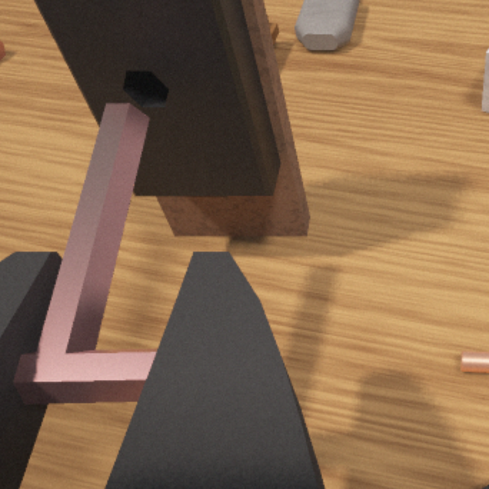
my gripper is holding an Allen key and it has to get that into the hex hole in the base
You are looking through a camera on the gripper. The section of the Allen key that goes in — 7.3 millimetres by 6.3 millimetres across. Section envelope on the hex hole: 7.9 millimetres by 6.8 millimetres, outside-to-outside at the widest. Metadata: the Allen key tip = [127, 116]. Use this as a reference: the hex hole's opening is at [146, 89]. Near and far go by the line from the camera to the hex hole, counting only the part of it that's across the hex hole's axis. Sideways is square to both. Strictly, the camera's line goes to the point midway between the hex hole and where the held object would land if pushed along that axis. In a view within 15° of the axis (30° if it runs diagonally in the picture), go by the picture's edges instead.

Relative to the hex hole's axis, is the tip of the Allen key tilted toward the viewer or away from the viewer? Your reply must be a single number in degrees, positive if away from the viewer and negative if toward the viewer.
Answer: -8
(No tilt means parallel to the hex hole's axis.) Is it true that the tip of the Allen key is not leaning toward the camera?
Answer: No
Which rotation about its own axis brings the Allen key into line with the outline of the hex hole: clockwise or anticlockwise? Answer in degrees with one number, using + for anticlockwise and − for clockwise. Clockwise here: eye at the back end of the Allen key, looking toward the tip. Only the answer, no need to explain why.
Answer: 0
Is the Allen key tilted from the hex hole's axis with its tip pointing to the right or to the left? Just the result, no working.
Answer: left
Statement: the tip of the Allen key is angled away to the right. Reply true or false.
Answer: false
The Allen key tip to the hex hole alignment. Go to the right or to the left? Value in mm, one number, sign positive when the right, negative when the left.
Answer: 0.6
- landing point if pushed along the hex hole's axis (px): [141, 89]
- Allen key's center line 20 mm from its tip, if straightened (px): [83, 199]
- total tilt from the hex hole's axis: 12°
